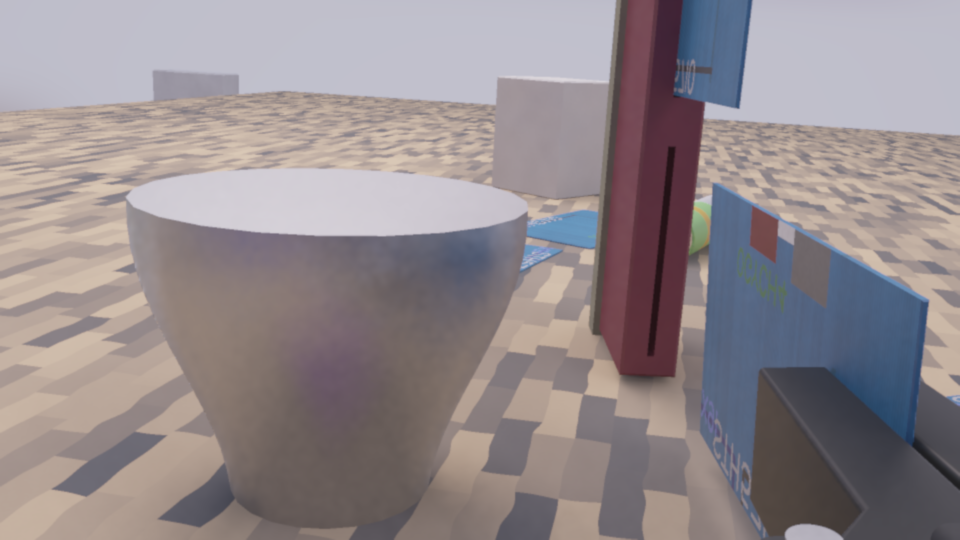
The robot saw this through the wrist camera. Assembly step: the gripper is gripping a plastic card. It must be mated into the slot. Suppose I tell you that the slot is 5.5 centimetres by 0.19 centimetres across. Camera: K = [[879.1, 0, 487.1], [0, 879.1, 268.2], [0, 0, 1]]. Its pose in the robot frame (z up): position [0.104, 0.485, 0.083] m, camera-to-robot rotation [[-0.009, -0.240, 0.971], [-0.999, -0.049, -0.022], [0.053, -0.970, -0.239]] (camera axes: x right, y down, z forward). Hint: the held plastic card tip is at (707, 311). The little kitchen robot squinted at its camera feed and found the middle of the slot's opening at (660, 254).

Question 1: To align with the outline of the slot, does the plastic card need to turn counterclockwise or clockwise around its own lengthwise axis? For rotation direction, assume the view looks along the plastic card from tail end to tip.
clockwise
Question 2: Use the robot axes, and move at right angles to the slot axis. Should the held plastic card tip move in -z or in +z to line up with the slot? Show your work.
Move right ≈ -1.1 mm, along [0.00, -1.00, 0.05]
Move down in the image ≈ -2.2 mm, along [0.00, -0.05, -1.00]
z: -1.1 × 0.05 + -2.2 × -1.0 = 2.1 mm
Answer: +z
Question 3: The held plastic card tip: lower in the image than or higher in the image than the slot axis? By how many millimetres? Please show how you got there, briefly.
Tip at (707, 311), slot at (660, 254)
Gap along the axis ≈ 43.4 mm
Pushed straight in, it lands at (664, 262)
Its miss has a component of 8.3 px down in the image
Scale that way ≈ 3.82 px/mm
Offset = 8.3 / 3.82 = 2.2 mm
Answer: lower, 2.2 mm
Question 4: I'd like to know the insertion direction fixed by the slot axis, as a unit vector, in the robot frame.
[1.00, 0.00, 0.00]
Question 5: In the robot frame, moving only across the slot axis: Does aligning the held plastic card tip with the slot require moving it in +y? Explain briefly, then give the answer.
Move right ≈ -1.1 mm, along [0.00, -1.00, 0.05]
Move down in the image ≈ -2.2 mm, along [0.00, -0.05, -1.00]
y: -1.1 × -1.0 + -2.2 × -0.05 = 1.2 mm
Answer: yes
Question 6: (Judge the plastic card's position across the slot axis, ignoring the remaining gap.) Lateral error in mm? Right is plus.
1.1 mm
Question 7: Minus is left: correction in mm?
-1.1 mm
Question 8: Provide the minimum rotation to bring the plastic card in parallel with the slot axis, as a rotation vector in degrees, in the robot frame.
[0, 0, 0]
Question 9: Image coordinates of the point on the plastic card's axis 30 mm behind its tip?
(751, 360)
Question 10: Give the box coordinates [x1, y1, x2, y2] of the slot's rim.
[647, 148, 675, 354]
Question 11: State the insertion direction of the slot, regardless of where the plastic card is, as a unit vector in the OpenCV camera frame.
[-0.01, -0.24, 0.97]
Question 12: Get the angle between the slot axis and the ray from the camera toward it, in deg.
17°
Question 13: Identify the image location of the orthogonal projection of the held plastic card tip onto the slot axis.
(703, 301)
